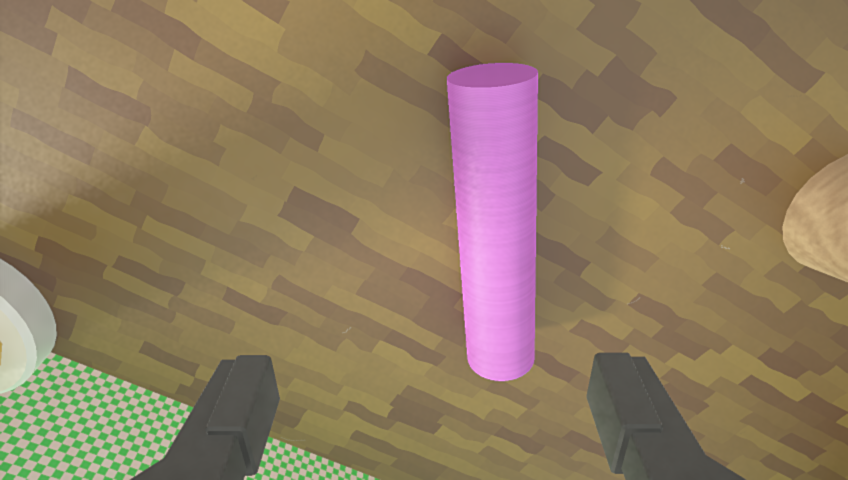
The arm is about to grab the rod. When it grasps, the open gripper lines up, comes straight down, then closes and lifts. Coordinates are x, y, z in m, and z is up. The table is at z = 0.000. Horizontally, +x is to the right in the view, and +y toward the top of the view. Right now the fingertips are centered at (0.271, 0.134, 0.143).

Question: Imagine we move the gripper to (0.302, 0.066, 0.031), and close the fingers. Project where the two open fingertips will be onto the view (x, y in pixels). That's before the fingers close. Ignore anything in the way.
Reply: (429, 300) and (570, 299)

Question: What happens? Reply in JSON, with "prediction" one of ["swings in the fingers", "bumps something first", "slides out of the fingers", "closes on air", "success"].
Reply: {"prediction": "slides out of the fingers"}

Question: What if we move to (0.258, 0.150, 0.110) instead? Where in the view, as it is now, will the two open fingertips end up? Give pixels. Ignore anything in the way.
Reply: (246, 224) and (509, 221)

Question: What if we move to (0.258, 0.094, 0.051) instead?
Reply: (315, 275) and (476, 273)

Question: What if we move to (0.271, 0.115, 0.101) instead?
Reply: (321, 315) and (540, 313)

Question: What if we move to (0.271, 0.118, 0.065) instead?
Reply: (338, 238) and (522, 237)

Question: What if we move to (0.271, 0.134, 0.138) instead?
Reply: (282, 358) and (582, 355)

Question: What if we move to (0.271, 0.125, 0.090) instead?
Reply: (324, 263) and (537, 261)

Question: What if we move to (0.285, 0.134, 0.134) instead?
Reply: (355, 346) and (648, 343)
